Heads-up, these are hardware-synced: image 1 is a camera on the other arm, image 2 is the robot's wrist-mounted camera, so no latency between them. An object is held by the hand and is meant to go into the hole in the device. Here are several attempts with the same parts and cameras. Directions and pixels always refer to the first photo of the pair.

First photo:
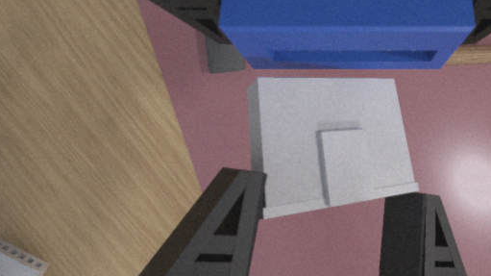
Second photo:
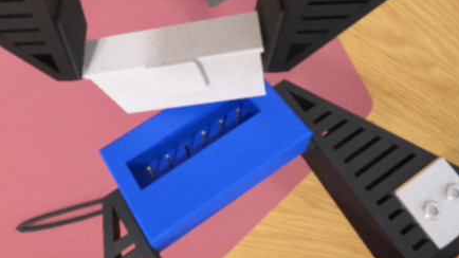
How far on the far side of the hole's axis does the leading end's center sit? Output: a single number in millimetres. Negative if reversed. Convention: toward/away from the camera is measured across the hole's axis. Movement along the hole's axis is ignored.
10.3
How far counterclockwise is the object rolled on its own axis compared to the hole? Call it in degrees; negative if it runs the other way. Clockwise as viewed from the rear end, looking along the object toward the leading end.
-30
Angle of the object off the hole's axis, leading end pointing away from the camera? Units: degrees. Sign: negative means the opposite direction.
1
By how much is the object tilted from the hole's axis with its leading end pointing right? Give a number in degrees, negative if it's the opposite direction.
-8
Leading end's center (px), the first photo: x=325, y=82
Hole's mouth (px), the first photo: x=352, y=56

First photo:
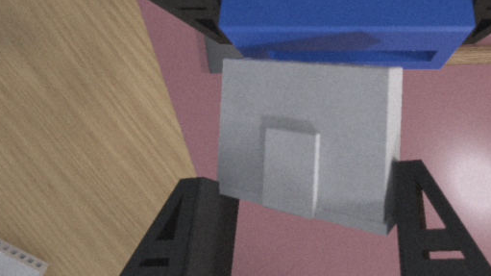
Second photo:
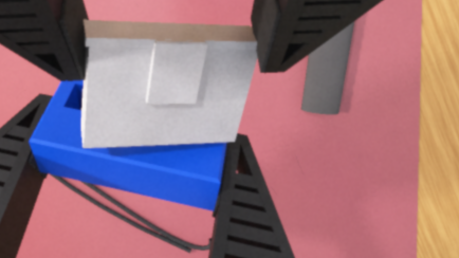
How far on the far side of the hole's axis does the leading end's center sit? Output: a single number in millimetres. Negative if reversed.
-9.7
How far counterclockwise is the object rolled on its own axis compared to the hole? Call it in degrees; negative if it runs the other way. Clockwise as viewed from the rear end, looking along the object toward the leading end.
24
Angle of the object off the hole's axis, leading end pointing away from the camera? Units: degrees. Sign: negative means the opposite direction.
-19
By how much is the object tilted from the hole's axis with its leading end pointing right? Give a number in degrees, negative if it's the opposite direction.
2
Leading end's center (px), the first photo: x=308, y=61
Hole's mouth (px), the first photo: x=352, y=56

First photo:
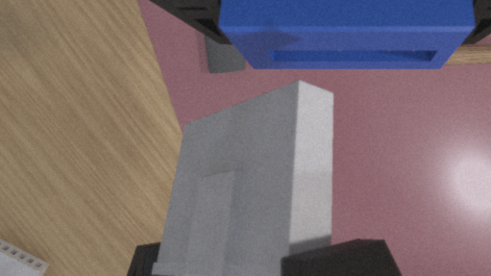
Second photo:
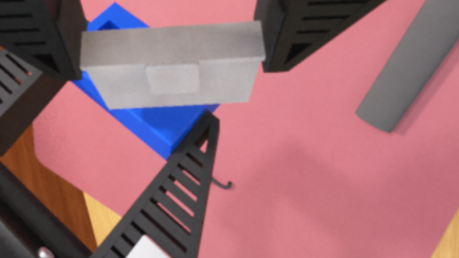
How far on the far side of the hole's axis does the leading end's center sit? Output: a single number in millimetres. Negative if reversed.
-5.6
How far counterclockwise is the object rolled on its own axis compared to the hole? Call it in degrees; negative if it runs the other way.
42
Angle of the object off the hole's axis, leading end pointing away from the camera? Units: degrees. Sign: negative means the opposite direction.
8
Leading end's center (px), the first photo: x=251, y=109
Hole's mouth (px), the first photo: x=352, y=56

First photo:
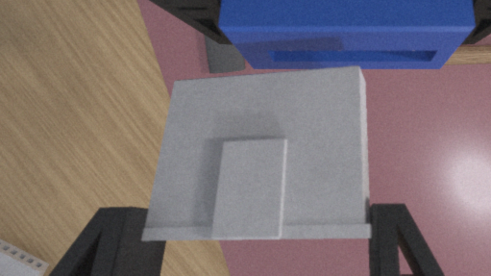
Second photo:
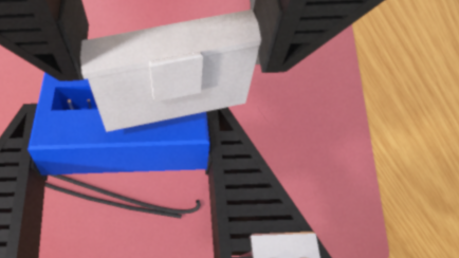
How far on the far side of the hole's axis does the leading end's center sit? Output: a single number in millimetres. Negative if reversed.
-7.9
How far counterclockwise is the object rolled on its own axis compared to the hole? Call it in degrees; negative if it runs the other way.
10
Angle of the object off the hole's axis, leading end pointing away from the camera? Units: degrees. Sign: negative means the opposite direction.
6
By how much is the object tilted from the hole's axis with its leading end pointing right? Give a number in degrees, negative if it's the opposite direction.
0
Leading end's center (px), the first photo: x=270, y=79
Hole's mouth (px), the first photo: x=352, y=56

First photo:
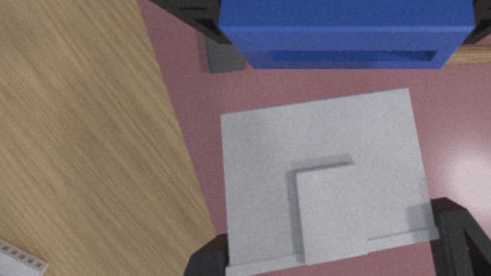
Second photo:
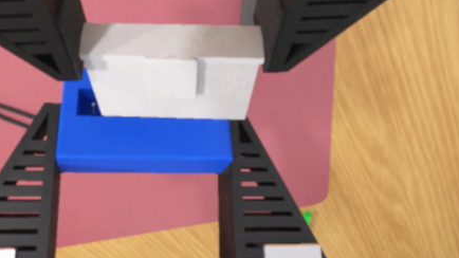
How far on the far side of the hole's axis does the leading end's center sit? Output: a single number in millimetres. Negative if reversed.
-5.0
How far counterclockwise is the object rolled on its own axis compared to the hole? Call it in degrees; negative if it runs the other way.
-4
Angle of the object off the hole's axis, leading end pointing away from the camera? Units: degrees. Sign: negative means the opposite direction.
-5
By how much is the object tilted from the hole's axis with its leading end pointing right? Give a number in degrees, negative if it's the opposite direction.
-9
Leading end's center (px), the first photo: x=316, y=101
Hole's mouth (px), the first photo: x=352, y=56

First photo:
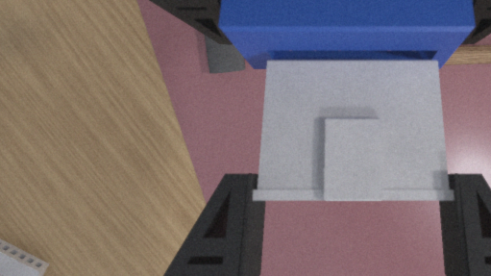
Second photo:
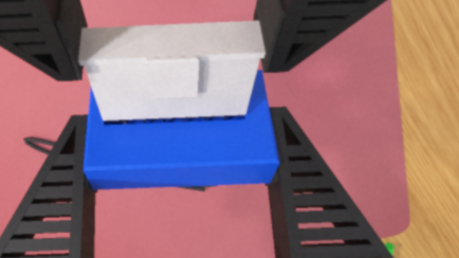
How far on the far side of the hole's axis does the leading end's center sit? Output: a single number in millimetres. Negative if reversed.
0.0
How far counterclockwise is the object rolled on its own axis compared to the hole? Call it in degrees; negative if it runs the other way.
0
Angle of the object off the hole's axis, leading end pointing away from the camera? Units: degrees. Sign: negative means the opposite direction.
0
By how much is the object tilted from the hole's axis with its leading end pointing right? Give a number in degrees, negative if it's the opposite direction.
0
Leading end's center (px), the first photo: x=352, y=64
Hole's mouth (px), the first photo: x=352, y=56
